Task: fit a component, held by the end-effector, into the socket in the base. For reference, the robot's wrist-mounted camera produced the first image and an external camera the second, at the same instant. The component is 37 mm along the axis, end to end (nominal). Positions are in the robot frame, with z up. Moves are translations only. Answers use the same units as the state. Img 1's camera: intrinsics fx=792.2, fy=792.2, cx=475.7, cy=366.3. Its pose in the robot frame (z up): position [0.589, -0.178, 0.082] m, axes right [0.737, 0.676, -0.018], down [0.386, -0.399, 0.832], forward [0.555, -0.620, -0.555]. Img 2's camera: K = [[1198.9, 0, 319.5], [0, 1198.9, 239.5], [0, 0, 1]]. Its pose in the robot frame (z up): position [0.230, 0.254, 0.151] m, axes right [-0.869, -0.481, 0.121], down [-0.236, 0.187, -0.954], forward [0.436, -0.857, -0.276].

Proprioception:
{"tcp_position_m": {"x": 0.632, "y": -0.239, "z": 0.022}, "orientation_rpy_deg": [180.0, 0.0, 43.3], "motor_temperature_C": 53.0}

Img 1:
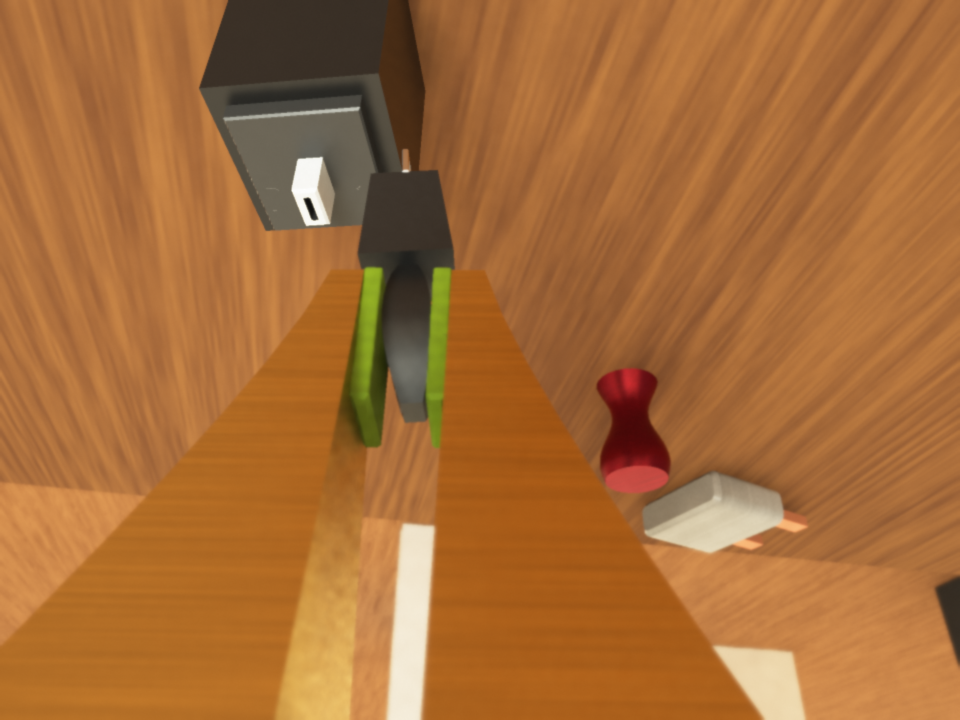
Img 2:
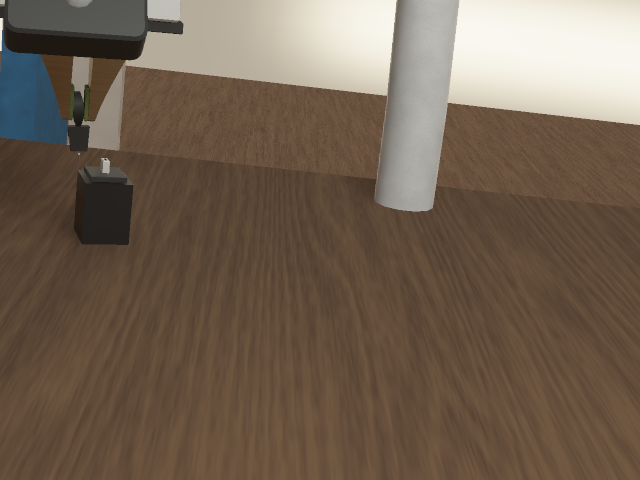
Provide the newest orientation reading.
[180.0, 0.0, 43.3]
